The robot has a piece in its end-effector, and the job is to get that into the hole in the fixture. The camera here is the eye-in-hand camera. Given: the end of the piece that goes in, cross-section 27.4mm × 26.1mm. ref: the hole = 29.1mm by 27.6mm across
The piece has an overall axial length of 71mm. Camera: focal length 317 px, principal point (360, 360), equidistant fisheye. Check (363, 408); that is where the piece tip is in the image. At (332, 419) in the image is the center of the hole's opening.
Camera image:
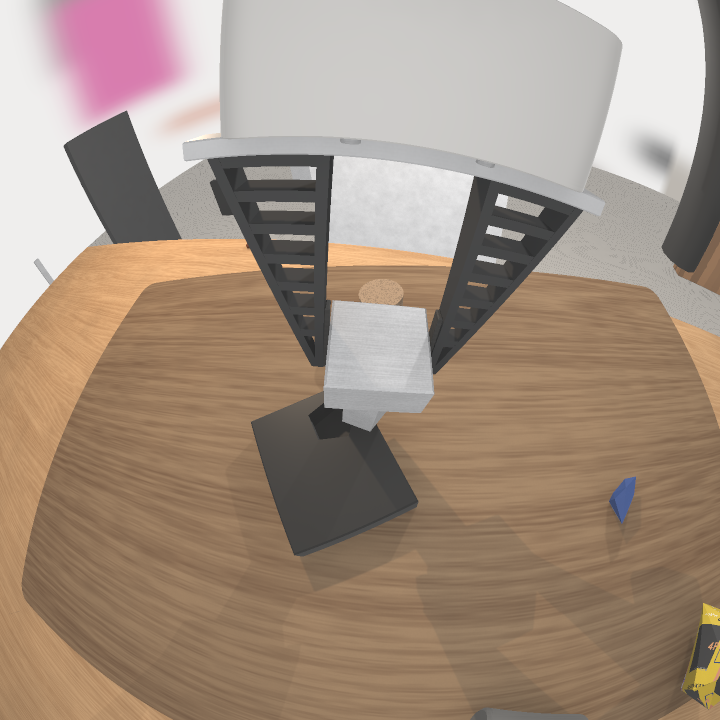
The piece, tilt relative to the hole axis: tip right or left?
left
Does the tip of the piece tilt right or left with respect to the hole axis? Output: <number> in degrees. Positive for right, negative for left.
-9
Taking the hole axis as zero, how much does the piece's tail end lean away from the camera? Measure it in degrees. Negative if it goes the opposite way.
-10
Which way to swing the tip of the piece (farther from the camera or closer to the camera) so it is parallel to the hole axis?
closer
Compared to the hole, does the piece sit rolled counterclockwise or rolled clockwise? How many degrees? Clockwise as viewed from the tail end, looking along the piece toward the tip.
26 deg clockwise
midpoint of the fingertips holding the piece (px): (374, 365)
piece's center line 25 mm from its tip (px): (367, 391)
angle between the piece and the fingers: 13 deg
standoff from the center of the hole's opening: 5 mm
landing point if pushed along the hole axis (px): (363, 412)
